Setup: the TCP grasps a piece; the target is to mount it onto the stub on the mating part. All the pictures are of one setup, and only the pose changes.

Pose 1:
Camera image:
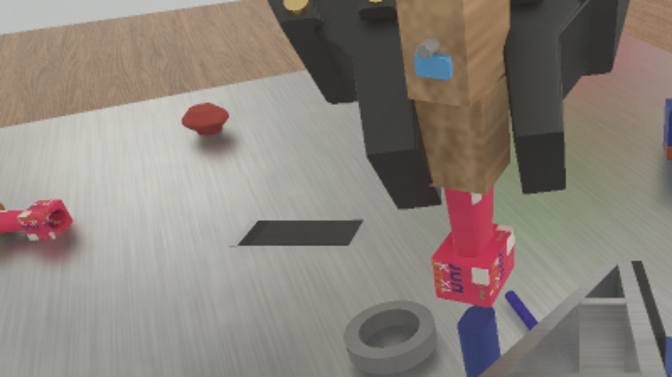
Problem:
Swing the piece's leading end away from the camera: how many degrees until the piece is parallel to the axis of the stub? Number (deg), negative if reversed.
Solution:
-2.2

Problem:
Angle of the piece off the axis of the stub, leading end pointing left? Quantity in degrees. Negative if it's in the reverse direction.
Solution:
3.6

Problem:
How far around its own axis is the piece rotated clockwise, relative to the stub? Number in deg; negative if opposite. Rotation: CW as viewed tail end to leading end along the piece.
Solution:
-1.7

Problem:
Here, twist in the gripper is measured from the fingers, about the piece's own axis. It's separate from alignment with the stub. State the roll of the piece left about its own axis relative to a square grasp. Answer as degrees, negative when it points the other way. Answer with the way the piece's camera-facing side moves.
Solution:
21.1

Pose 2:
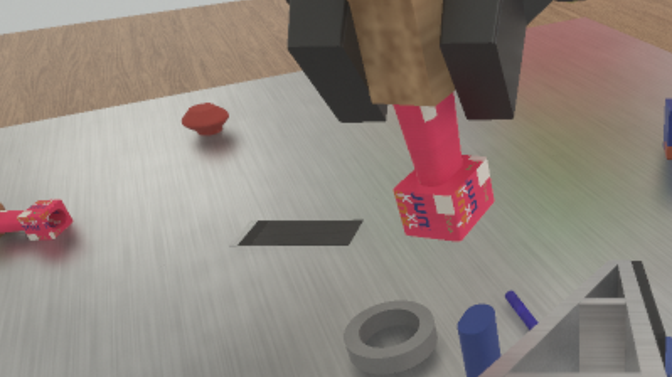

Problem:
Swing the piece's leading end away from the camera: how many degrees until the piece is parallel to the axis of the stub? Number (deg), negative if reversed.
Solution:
0.7

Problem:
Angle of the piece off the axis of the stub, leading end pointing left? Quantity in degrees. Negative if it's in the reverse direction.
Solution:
-2.6

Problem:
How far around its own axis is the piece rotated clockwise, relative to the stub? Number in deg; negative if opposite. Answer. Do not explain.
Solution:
2.3

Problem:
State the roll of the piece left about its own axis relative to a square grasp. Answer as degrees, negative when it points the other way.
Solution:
17.1

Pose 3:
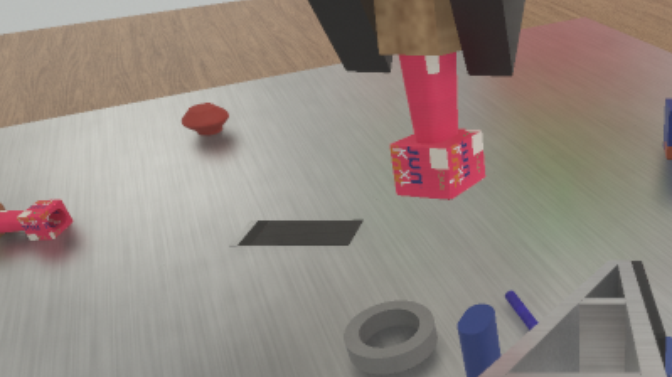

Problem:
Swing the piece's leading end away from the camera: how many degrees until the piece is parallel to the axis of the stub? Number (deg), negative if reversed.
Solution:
10.5

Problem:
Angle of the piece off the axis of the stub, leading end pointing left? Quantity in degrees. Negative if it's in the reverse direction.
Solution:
3.4

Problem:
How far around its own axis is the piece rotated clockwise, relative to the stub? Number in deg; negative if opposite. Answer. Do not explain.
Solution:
1.2

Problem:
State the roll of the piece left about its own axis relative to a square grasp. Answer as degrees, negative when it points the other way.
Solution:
17.2
